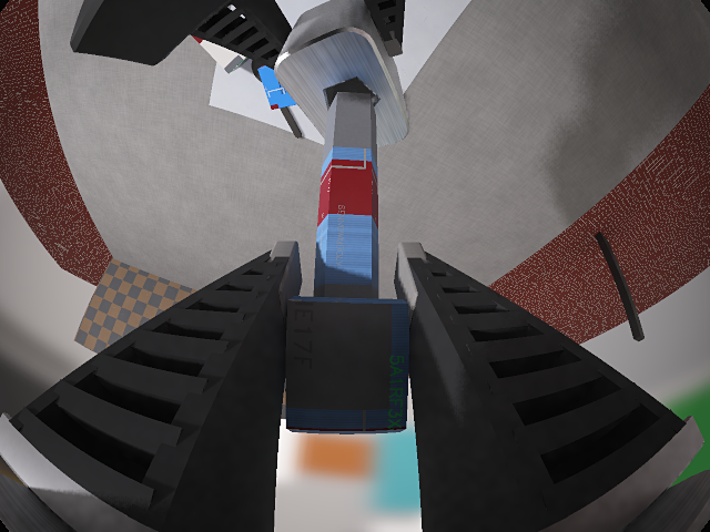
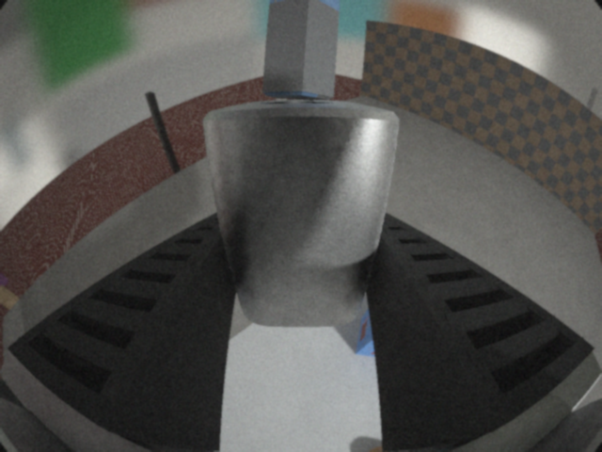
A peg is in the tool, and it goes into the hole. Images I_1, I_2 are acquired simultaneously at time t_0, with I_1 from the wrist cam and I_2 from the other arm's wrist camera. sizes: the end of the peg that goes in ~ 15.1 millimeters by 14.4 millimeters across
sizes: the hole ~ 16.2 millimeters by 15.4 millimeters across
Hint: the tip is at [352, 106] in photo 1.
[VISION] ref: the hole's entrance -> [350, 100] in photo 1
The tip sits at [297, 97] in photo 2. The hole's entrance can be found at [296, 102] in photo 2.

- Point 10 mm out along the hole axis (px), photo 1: [349, 120]
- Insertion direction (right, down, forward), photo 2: [0.00, 0.84, 0.54]
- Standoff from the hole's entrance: 1 mm
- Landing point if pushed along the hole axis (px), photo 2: [297, 101]
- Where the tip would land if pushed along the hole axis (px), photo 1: [352, 104]
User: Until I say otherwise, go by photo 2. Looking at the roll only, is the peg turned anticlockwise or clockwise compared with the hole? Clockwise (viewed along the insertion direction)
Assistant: Clockwise
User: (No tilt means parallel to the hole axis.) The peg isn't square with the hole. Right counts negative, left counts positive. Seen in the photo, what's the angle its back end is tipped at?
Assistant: -4°
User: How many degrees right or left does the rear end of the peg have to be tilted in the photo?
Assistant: 4° left.
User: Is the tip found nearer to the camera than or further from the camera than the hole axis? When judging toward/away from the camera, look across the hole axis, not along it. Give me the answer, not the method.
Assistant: Further
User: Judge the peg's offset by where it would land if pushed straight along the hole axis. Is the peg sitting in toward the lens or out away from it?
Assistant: out
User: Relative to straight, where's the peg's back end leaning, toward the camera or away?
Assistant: It's leaning away from the camera.
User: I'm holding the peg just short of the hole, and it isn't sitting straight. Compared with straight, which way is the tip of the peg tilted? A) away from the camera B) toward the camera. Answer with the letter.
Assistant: B
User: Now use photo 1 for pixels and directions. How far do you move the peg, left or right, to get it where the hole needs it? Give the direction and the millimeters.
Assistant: 1 mm left
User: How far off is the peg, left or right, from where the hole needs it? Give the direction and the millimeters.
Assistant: 1 mm right
